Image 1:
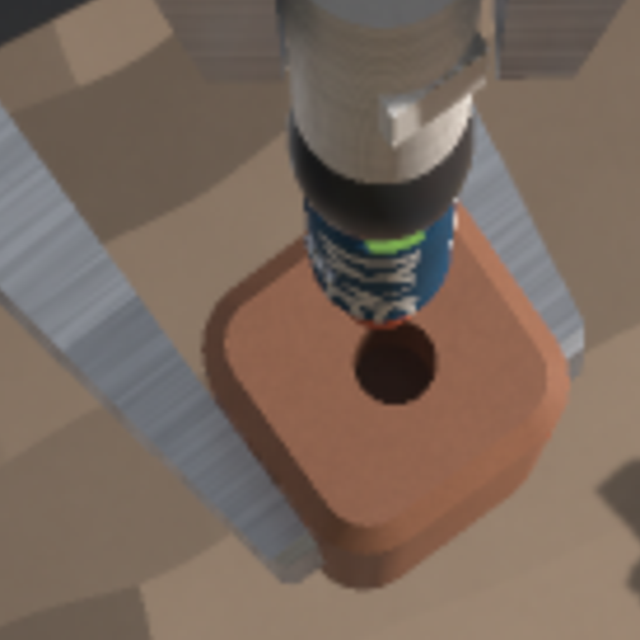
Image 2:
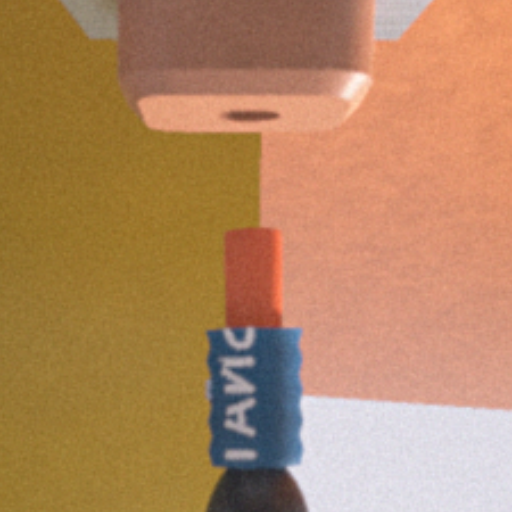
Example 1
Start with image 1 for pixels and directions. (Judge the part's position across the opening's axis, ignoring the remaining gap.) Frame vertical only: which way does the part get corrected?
Toward the bottom

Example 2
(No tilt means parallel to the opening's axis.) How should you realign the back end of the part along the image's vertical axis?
Tilt it down

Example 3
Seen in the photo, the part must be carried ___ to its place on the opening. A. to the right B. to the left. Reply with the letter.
A

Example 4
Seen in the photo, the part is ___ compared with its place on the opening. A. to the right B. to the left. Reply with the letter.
B
